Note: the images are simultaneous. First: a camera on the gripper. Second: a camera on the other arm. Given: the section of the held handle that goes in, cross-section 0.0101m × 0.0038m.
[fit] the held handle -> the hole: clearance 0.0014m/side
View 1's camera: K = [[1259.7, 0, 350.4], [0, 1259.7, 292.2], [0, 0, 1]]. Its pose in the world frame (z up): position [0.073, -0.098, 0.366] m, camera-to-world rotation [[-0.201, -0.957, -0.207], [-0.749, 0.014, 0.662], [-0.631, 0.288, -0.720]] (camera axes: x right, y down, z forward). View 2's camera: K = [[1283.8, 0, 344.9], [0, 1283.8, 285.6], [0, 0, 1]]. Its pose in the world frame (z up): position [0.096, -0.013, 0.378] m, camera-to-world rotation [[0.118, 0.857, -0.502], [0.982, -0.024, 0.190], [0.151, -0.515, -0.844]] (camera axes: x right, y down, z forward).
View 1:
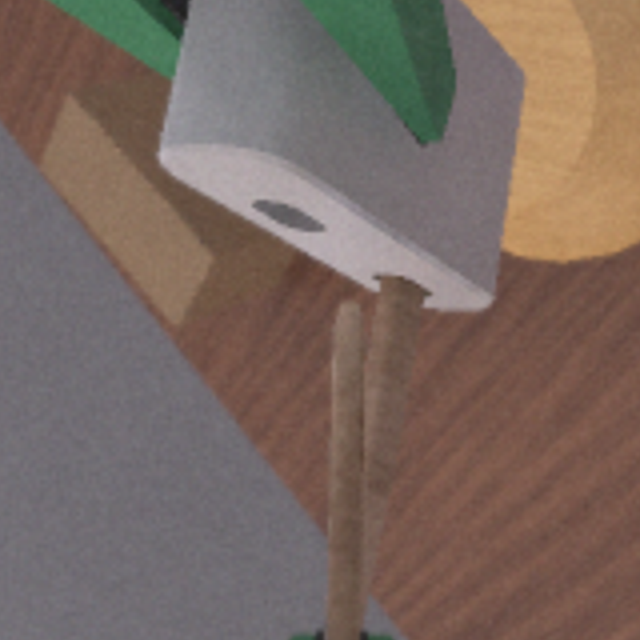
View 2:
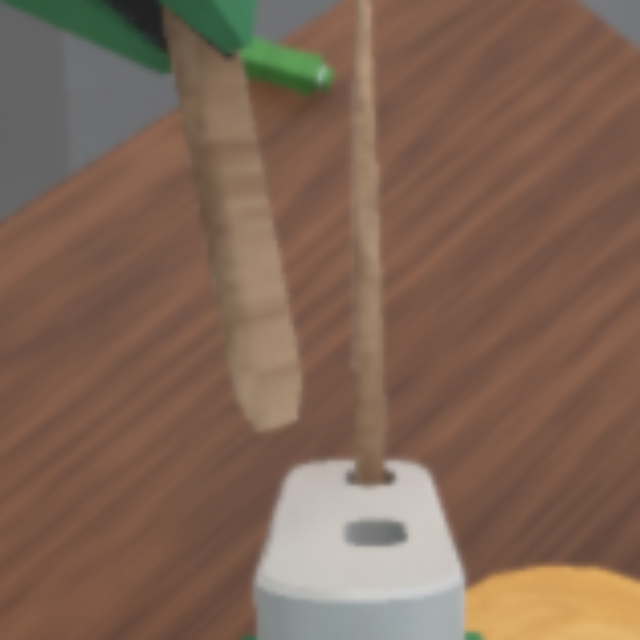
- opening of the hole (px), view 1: (289, 216)
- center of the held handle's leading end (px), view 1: (350, 308)
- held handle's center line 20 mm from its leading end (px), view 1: (346, 468)
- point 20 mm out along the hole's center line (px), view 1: (261, 368)
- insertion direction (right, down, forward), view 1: [0.17, -0.96, 0.21]
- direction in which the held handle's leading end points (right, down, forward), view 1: [0.02, -0.96, 0.29]
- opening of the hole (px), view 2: (374, 532)
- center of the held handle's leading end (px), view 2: (276, 425)
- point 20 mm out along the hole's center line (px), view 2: (371, 341)
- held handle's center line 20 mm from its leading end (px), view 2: (241, 239)
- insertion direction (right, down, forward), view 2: [0.02, 1.00, 0.03]
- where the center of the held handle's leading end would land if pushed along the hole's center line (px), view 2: (278, 530)
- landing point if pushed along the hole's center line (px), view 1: (364, 222)

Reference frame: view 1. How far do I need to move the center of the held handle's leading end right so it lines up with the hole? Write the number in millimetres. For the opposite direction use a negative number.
-9.6

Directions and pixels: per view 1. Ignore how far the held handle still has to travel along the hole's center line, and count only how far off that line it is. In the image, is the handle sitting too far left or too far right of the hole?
Right

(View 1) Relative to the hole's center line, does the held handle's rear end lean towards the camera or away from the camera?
towards

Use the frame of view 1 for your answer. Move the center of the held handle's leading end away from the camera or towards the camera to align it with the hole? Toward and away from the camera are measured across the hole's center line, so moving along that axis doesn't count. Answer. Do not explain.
away

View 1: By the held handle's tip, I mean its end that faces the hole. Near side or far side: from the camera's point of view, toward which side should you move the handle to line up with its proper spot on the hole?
Far side

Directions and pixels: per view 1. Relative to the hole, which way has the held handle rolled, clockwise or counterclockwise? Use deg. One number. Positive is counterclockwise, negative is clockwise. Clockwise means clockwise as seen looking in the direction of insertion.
-29

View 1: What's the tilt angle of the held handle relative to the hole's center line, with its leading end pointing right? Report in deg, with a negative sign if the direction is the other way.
-8

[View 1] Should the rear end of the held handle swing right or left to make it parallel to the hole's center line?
left

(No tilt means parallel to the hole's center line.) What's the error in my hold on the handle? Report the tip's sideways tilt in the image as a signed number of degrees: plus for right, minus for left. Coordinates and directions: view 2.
10°

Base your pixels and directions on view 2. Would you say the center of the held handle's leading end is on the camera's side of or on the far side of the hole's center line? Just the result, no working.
far side
